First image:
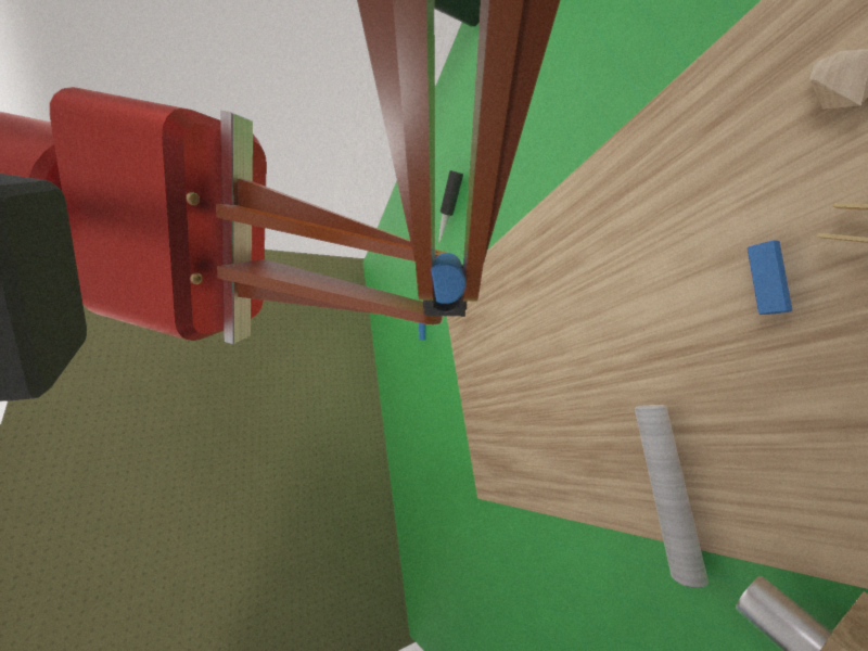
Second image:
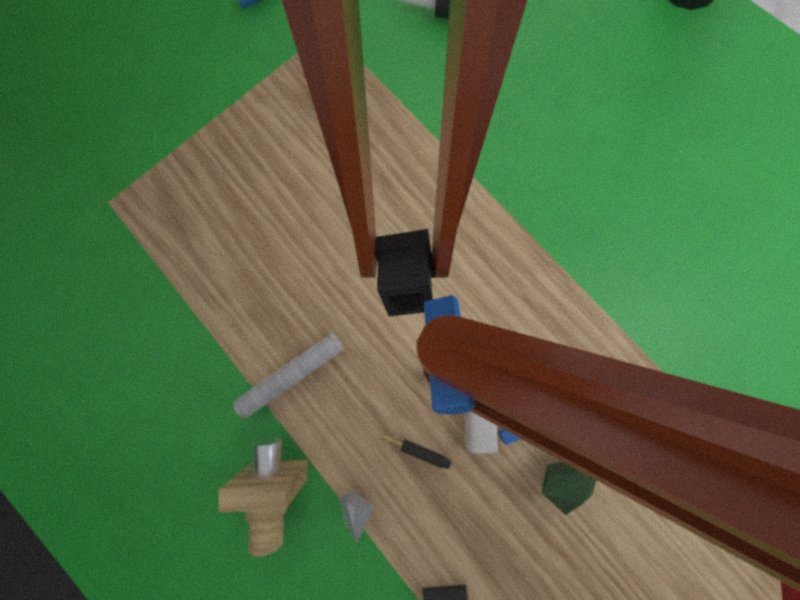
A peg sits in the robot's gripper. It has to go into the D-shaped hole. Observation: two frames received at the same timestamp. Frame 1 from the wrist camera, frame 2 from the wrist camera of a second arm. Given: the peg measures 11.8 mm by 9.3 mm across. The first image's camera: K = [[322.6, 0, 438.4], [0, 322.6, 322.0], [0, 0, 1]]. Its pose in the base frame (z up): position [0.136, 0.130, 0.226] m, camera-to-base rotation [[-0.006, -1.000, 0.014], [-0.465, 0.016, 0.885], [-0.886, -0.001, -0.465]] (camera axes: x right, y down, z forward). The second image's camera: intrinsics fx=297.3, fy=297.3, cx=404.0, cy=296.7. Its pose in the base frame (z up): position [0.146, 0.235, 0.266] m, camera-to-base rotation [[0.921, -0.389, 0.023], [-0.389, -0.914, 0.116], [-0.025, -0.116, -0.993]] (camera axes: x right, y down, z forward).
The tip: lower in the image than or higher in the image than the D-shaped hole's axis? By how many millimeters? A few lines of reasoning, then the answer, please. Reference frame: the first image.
Tip at (447, 267), D-shaped hole at (445, 295)
Gap along the axis ≈ 1.5 mm
Pushed straight in, it lands at (447, 267)
Its miss has a component of 28.5 px up in the image
Scale that way ≈ 2.48 px/mm
Offset = 28.5 / 2.48 = 11.5 mm
=> 11.5 mm higher

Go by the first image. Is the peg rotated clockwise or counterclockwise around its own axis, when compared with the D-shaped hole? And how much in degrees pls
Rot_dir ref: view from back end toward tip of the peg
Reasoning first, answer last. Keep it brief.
Across its tip, its midline runs from (436, 269) to (457, 266)
Matched to the D-shaped hole, that would run from (436, 267) to (457, 268)
So it's rolled about 11° counterclockwise
=> 11° counterclockwise
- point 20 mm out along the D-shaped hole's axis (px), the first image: (444, 308)
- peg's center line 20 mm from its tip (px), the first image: (446, 275)
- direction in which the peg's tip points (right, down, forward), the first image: [0.04, -0.29, 0.96]
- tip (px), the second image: (440, 302)
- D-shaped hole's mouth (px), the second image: (407, 302)
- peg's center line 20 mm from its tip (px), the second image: (447, 357)
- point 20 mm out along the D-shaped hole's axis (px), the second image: (409, 355)
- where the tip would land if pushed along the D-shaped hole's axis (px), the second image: (440, 298)

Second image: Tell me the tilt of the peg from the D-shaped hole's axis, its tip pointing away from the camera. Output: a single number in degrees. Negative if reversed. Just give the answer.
0
